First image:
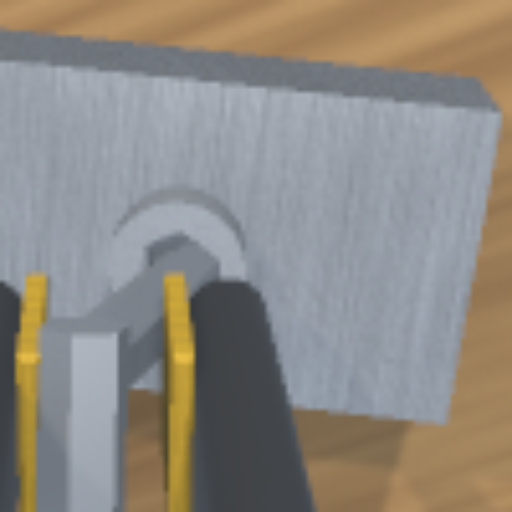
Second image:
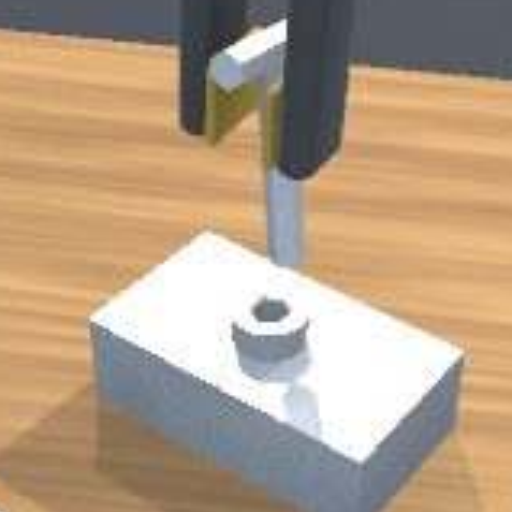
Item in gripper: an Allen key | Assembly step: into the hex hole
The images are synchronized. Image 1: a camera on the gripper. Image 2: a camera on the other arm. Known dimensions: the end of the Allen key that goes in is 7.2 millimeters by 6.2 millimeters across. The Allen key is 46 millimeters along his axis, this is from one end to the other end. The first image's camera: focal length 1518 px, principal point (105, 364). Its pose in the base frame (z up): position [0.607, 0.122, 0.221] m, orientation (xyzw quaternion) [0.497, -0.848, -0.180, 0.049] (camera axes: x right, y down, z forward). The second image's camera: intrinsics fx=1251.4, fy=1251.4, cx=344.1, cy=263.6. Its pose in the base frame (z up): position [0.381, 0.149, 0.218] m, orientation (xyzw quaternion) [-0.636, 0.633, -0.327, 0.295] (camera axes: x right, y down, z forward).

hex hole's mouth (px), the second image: (270, 309)
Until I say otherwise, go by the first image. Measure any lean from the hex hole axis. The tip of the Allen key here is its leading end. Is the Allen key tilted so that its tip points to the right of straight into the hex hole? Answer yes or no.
yes
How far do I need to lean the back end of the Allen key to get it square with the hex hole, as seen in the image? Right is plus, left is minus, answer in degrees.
9.7°
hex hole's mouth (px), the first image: (176, 269)
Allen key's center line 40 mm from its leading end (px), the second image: (275, 59)
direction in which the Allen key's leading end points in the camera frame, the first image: [0.25, -0.23, 0.94]
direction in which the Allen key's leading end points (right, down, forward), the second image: [0.03, 0.89, 0.46]
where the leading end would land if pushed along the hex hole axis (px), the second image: (286, 305)
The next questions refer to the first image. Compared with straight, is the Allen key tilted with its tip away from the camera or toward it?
It's tilted with its tip away from the camera.
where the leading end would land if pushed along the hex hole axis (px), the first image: (195, 245)
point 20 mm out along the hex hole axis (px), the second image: (270, 226)
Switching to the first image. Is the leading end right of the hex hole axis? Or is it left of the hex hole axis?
right
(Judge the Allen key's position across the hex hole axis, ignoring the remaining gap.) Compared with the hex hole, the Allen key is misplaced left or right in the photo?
Right
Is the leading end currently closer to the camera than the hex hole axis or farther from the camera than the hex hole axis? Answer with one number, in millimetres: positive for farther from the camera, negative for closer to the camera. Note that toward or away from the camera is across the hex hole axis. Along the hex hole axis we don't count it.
-3.0
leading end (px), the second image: (287, 261)
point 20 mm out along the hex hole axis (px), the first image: (165, 329)
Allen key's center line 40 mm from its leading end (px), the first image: (91, 364)
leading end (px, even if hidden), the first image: (191, 275)
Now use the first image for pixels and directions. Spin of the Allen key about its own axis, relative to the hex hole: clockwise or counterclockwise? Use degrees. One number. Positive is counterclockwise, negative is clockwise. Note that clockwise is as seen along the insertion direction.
4.7
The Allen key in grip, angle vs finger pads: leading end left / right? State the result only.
right
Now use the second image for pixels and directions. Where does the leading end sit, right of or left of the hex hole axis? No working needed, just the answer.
right
